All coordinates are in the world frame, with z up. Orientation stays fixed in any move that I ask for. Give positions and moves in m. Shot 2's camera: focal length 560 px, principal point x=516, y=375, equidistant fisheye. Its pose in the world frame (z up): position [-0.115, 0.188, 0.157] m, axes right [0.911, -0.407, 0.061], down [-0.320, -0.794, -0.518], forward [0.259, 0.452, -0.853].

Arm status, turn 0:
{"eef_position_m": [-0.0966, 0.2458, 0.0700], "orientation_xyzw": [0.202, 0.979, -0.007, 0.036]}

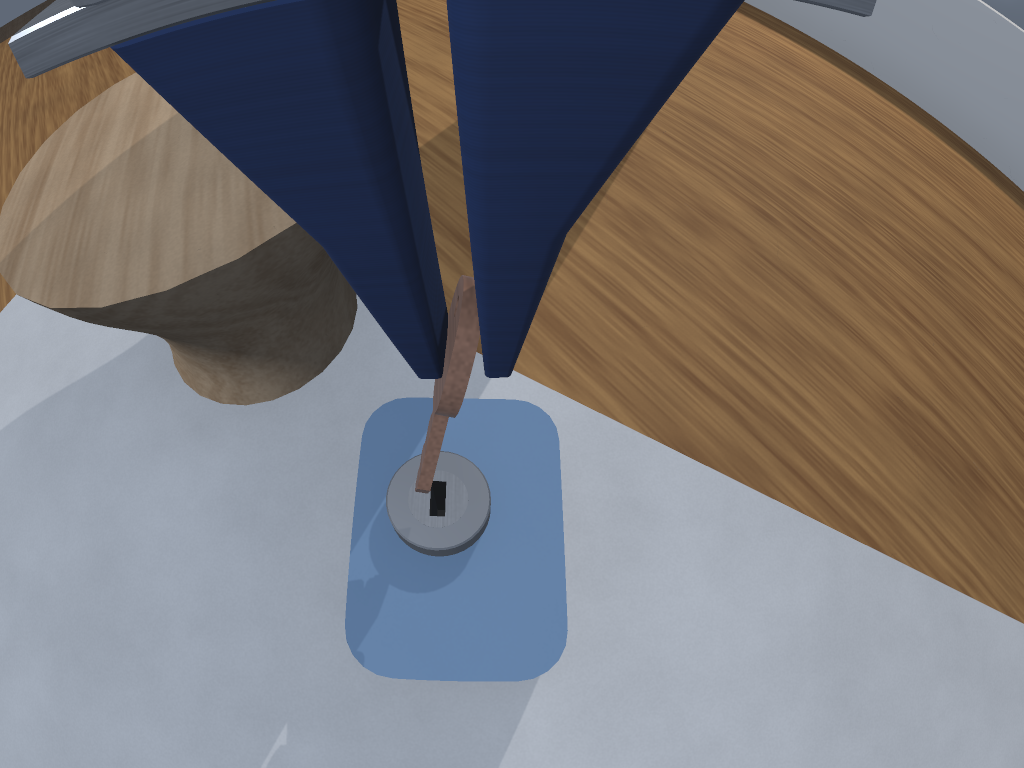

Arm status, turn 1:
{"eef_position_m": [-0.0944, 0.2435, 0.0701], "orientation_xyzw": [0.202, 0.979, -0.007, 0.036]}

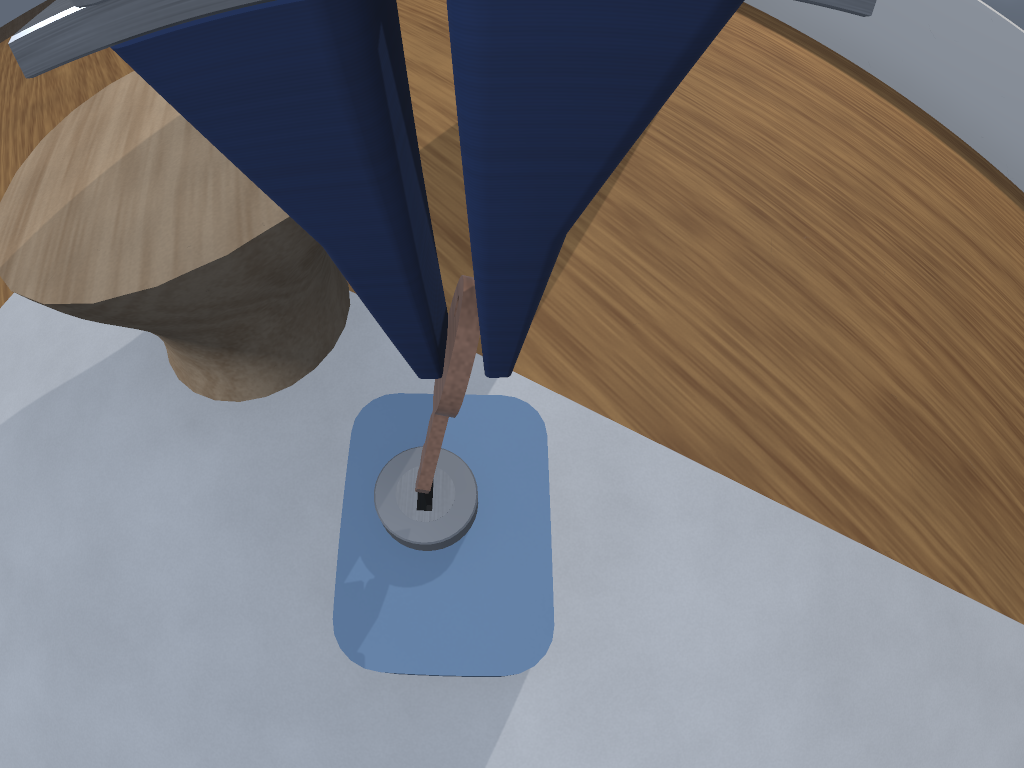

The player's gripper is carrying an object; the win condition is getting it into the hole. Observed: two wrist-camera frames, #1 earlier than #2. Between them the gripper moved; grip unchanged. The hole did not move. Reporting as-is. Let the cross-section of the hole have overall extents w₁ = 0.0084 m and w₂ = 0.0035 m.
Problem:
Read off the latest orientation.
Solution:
[0.202, 0.979, -0.007, 0.036]

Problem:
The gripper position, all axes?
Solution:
[-0.0944, 0.2435, 0.0701]
